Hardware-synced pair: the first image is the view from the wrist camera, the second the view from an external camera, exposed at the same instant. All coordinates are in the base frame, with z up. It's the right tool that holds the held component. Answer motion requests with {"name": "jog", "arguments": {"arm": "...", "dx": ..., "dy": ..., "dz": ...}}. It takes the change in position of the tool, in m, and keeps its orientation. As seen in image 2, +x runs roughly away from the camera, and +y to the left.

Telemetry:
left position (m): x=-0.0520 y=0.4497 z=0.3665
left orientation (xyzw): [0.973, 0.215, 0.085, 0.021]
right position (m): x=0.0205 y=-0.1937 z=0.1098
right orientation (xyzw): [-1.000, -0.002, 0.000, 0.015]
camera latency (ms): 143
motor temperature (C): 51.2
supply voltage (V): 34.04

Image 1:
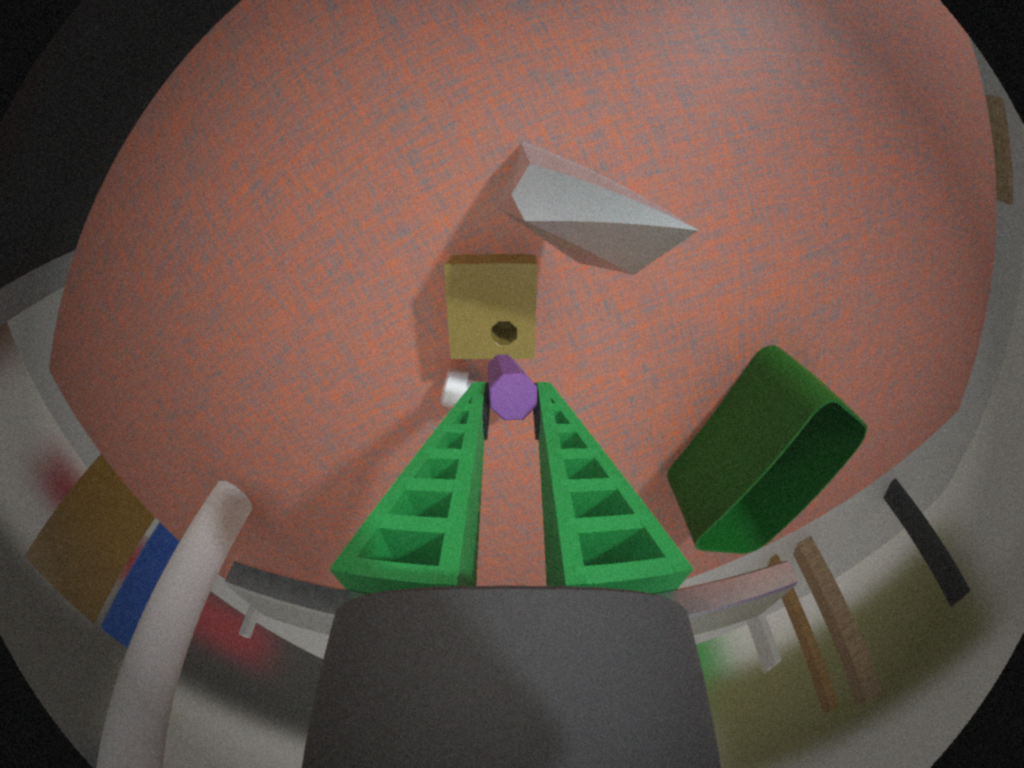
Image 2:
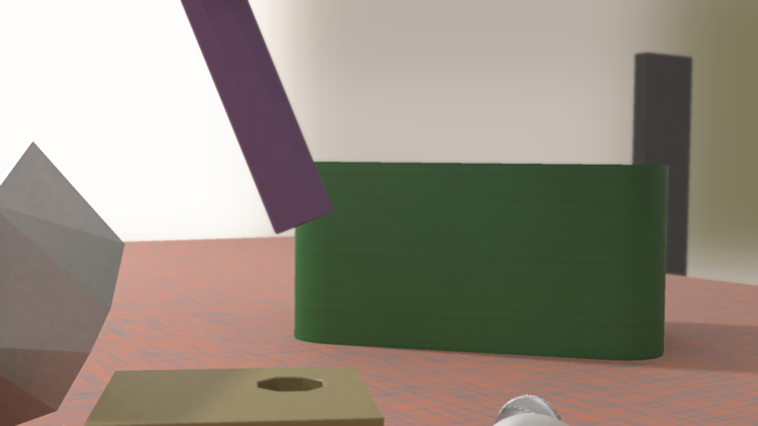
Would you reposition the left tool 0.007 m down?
{"name": "jog", "arguments": {"arm": "left", "dx": 0.0000, "dy": 0.0000, "dz": -0.0070}}
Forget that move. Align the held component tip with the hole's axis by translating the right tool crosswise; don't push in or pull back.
{"name": "jog", "arguments": {"arm": "right", "dx": 0.0001, "dy": 0.0027, "dz": 0.0000}}
